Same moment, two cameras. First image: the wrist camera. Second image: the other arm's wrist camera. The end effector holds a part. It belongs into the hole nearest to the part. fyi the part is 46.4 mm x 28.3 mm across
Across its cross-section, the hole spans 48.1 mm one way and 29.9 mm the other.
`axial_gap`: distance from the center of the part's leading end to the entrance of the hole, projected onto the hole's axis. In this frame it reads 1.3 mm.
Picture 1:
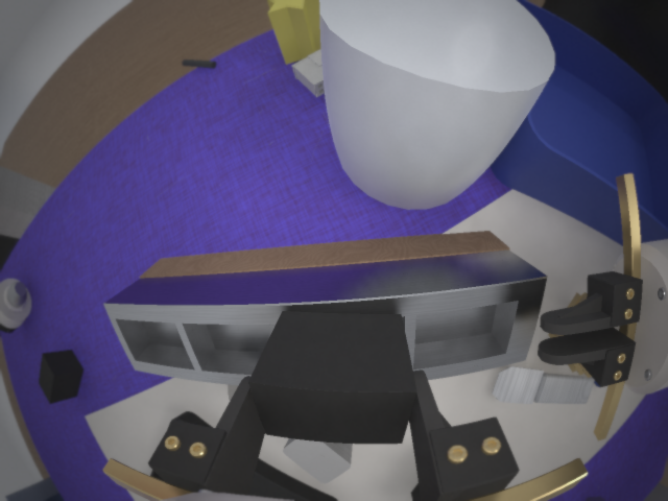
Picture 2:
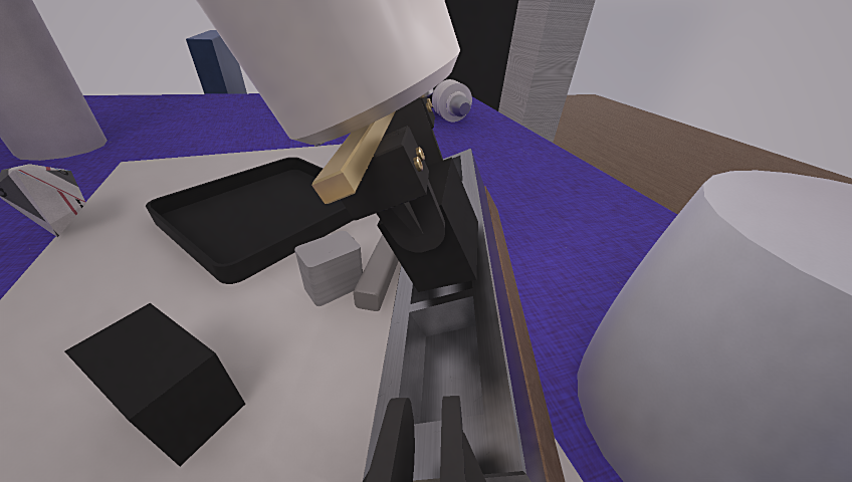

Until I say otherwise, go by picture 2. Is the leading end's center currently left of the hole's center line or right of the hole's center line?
right

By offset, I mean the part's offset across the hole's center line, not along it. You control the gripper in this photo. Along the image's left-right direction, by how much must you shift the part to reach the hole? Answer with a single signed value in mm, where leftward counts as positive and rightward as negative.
+6.1 mm

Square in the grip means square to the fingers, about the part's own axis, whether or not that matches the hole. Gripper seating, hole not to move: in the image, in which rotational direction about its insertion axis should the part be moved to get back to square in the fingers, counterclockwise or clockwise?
Counterclockwise

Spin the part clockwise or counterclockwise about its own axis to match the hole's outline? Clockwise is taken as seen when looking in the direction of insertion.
counterclockwise

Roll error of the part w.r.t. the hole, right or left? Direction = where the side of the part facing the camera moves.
left

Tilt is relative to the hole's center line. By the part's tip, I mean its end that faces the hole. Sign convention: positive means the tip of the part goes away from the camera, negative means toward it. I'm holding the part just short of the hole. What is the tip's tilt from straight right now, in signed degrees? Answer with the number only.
-2.4
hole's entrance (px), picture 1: (347, 350)
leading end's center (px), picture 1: (341, 342)
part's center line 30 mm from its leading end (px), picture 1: (334, 397)
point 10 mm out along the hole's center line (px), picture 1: (347, 365)
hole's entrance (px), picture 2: (441, 261)
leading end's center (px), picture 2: (450, 254)
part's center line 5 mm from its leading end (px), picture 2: (447, 246)
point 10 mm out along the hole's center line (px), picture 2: (433, 247)
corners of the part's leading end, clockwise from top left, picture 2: (431, 234), (478, 221), (476, 279), (418, 292)
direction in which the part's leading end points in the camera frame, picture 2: [0.41, 0.77, 0.49]
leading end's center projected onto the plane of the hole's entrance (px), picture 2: (451, 255)
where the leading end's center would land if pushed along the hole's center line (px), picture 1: (341, 340)

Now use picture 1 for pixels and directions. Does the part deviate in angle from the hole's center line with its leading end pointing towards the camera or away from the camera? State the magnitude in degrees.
towards, 1.2°
